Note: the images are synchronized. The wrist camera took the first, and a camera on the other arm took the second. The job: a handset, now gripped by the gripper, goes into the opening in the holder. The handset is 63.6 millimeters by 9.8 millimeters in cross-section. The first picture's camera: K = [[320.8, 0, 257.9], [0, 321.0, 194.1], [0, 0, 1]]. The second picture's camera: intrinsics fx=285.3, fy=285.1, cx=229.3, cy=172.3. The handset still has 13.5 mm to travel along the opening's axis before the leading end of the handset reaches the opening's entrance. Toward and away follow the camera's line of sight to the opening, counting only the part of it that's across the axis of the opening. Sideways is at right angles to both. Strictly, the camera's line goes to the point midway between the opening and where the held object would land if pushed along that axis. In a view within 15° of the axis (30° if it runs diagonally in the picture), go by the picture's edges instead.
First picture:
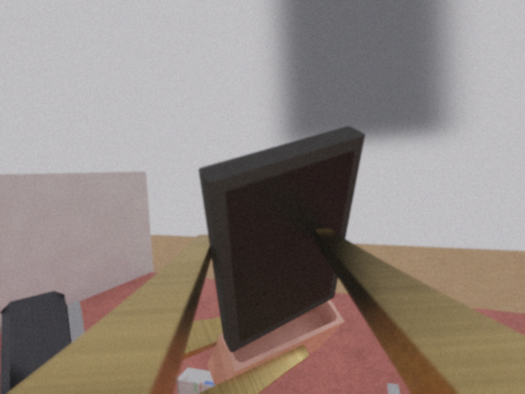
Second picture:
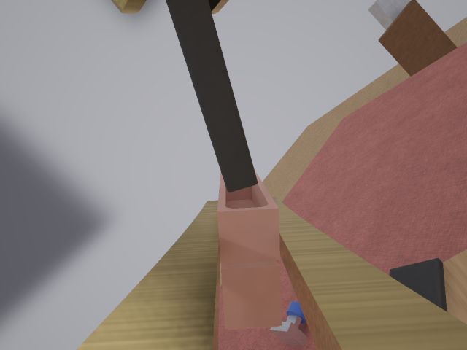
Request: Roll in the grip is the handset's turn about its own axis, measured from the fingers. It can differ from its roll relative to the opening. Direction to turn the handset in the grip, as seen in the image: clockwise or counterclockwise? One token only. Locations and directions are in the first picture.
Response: clockwise

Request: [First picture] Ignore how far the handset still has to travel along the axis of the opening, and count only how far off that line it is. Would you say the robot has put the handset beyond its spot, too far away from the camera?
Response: No

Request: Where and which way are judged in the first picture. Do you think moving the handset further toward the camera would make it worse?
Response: Yes

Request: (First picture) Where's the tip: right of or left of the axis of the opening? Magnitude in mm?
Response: 5.5 mm left

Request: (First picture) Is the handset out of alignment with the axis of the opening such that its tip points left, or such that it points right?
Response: Right

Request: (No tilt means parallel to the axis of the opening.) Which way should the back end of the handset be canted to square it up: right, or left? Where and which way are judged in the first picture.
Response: It should be canted right.

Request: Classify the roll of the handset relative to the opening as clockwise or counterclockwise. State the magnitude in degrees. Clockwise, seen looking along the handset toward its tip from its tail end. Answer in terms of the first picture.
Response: 1° counterclockwise

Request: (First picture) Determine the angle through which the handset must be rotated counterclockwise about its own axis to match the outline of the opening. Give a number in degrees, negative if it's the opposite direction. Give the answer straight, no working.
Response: -1
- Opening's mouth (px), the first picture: (286, 327)
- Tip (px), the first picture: (282, 315)
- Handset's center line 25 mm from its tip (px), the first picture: (283, 284)
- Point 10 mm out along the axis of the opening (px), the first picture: (292, 319)
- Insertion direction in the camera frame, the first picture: [-0.26, 0.72, 0.64]
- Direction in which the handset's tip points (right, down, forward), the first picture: [0.02, 0.81, 0.58]
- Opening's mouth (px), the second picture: (241, 184)
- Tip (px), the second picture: (234, 156)
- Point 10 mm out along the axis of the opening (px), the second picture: (240, 162)
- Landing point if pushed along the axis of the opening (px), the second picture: (236, 188)
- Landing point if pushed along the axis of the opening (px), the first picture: (274, 327)
